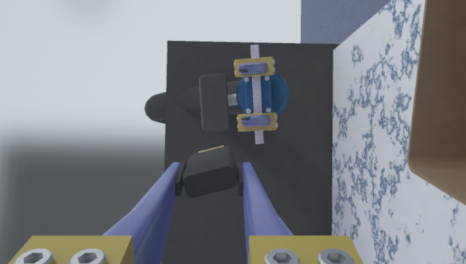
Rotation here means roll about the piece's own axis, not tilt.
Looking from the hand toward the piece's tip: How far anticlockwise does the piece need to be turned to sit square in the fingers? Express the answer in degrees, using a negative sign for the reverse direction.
-14
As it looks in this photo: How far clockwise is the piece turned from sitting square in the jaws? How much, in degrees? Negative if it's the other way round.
-14
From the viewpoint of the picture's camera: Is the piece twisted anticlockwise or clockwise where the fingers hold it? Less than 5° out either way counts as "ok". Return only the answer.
Anticlockwise
